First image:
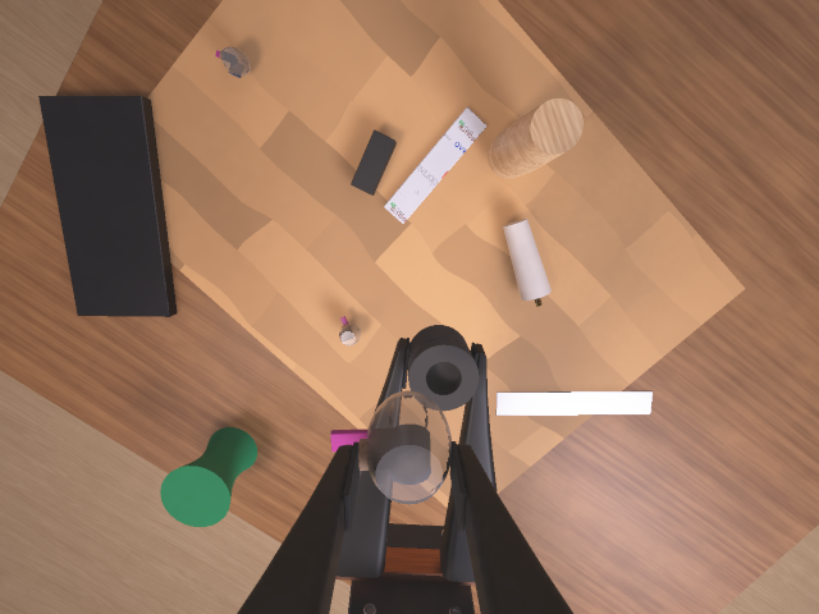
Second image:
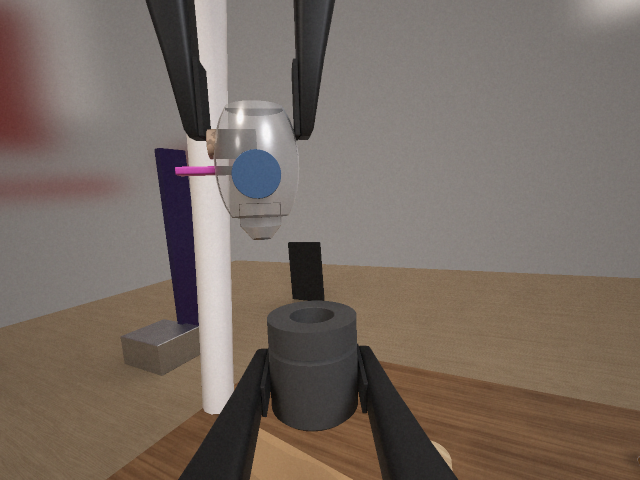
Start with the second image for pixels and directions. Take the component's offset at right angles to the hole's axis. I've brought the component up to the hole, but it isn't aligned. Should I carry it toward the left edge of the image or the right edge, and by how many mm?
The right edge, 11 mm
